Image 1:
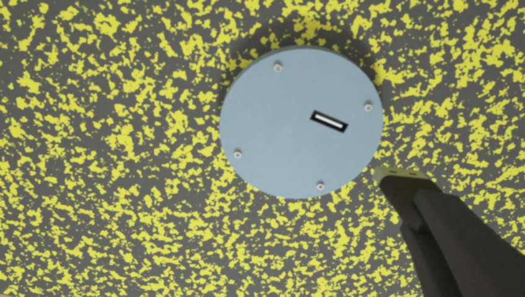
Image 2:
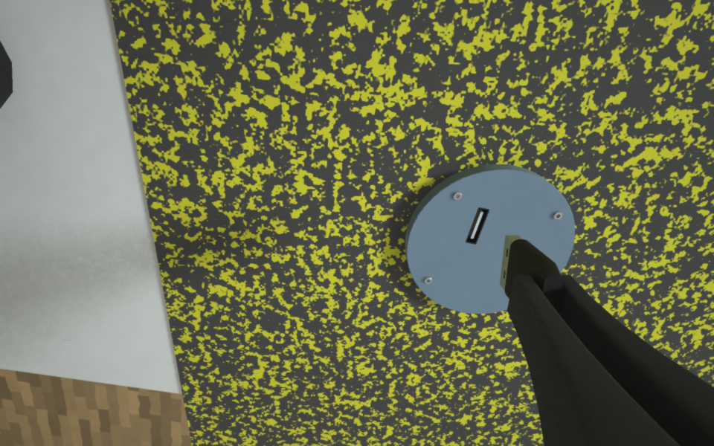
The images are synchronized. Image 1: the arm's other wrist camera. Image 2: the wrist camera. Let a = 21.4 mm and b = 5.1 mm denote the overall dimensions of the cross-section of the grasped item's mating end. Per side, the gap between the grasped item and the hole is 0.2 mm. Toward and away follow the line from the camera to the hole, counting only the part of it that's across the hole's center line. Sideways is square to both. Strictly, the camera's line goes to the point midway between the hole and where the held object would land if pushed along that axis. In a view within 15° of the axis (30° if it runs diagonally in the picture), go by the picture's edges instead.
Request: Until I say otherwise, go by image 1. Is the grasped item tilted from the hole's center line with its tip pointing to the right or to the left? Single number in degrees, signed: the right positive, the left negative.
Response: -6
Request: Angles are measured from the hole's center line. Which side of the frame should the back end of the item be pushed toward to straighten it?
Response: Left
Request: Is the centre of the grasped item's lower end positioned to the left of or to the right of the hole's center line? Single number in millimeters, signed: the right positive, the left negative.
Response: 16.9
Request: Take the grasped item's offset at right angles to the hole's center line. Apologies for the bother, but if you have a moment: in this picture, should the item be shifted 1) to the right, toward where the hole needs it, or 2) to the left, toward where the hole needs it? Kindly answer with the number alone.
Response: 2
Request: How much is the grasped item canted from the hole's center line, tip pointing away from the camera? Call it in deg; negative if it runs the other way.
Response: -7
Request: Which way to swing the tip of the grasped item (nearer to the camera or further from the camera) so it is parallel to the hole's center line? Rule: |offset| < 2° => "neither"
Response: Further
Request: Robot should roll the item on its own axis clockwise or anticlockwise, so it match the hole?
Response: clockwise
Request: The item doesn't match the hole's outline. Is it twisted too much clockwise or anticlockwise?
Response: anticlockwise
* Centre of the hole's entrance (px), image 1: (329, 121)
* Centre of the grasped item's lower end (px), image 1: (396, 172)
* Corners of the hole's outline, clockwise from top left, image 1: (314, 110), (347, 124), (343, 132), (310, 118)
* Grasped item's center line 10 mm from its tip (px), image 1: (407, 186)
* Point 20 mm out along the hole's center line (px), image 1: (335, 136)
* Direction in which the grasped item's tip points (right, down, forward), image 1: [-0.14, -0.49, 0.86]
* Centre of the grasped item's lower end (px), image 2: (508, 260)
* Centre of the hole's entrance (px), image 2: (477, 226)
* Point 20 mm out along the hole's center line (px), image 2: (487, 243)
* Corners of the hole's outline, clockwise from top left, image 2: (479, 208), (488, 210), (475, 243), (466, 241)
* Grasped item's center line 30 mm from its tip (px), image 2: (542, 295)
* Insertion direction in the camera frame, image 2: [0.01, -0.45, 0.89]
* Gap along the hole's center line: 63.2 mm
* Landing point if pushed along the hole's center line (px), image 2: (469, 198)
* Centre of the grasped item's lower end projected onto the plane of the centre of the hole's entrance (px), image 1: (360, 117)
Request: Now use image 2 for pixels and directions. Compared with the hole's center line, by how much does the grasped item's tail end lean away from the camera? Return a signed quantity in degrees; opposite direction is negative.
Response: -7
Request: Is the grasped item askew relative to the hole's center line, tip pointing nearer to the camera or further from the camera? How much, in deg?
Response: Further, 7°
